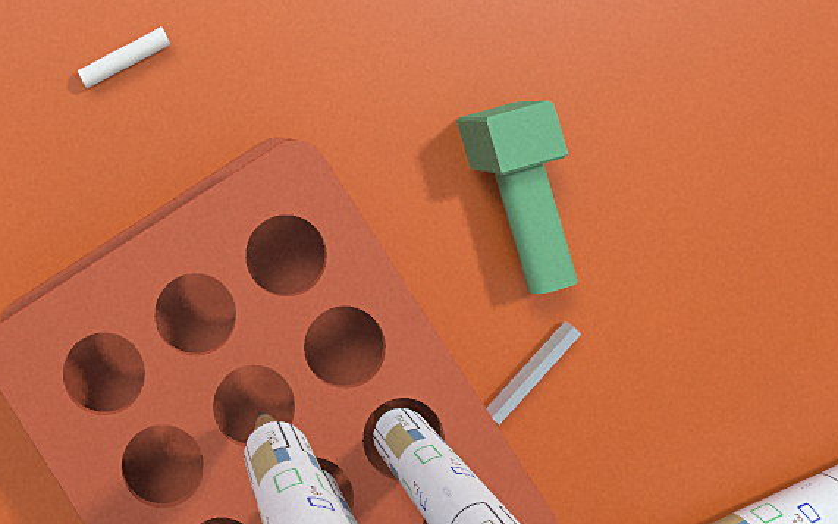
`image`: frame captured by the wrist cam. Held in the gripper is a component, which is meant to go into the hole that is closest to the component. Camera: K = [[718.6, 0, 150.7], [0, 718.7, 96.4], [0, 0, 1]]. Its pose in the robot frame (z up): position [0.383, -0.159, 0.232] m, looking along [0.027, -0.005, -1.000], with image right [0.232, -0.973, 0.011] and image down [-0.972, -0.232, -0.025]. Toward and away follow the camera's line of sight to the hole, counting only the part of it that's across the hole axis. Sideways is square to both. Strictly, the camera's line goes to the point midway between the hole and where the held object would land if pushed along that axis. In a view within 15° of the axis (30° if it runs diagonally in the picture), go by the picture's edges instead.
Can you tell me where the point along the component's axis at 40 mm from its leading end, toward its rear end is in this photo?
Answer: [291, 491]
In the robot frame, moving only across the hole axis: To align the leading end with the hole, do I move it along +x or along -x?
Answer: -x
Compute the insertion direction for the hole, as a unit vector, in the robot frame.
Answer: [0.00, 0.00, -1.00]
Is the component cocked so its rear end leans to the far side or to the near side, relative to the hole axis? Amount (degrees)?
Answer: 0 degrees
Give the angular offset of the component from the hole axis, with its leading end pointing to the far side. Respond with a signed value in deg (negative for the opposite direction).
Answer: 0
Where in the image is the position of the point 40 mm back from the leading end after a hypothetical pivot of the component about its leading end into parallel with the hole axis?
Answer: [291, 491]
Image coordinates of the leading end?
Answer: [261, 414]
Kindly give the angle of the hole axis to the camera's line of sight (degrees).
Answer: 23 degrees
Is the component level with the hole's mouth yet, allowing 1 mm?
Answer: No
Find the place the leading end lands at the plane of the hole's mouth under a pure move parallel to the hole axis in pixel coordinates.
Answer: [257, 404]
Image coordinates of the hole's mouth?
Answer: [254, 406]
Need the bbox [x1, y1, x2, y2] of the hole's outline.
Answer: [213, 365, 294, 448]
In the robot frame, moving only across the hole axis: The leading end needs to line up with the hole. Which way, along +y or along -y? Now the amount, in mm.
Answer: +y, 0.7 mm
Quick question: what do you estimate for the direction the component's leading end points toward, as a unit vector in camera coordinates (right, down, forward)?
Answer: [-0.01, 0.03, 1.00]
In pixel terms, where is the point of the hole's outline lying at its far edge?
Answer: [269, 445]
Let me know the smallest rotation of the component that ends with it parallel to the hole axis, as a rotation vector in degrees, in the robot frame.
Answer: [0, 0, 0]
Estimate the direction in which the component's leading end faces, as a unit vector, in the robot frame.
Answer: [0.00, 0.00, -1.00]
